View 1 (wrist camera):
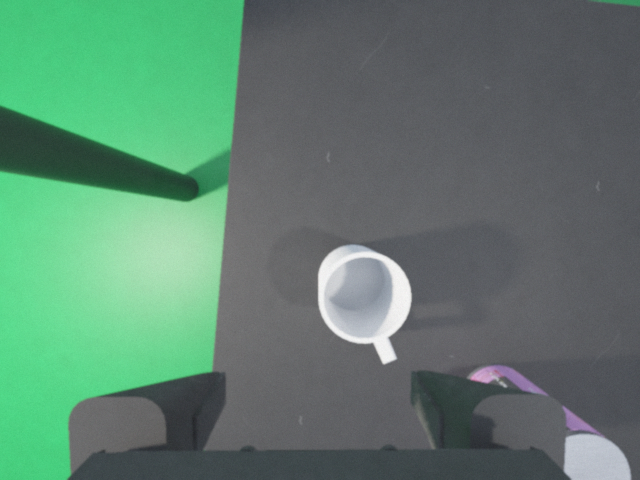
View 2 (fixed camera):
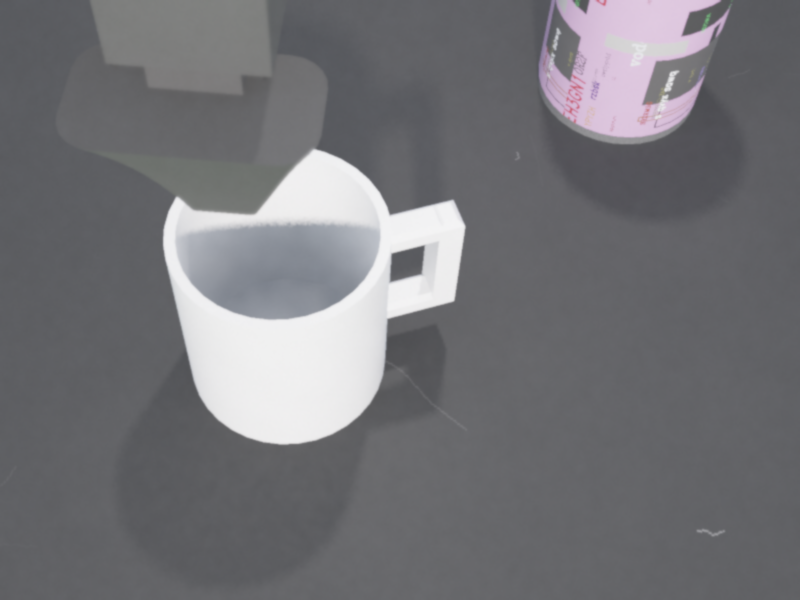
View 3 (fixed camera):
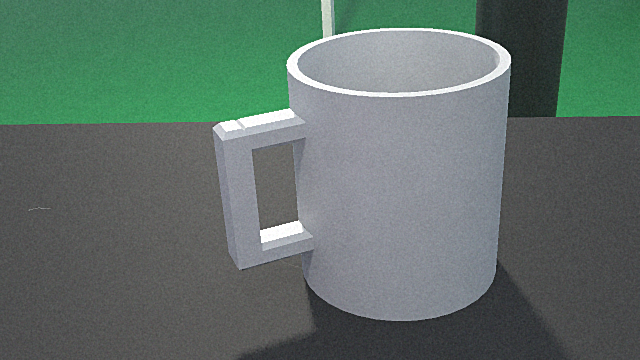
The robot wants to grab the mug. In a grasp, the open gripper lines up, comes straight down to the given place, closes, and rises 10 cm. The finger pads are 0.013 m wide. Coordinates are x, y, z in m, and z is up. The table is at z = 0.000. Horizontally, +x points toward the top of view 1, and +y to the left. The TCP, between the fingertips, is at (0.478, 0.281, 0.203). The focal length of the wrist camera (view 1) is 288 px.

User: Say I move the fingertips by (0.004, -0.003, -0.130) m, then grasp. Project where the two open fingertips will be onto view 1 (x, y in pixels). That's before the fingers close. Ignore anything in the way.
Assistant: (278, 296) and (365, 296)

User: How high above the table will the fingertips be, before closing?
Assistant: 0.072 m

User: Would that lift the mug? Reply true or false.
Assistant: true
